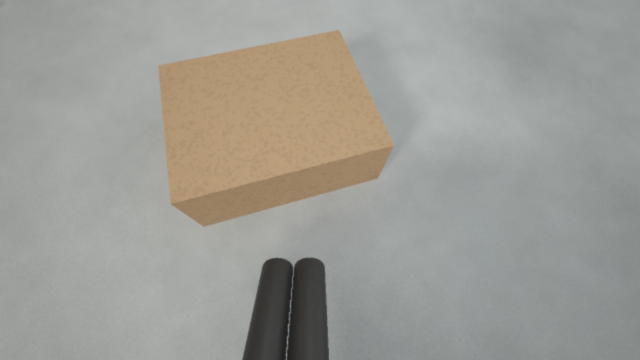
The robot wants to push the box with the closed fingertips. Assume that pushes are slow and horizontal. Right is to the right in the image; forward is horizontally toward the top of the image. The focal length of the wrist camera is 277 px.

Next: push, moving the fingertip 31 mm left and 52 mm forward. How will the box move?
It slides, and turns clockwise by about 30° (seen from above).
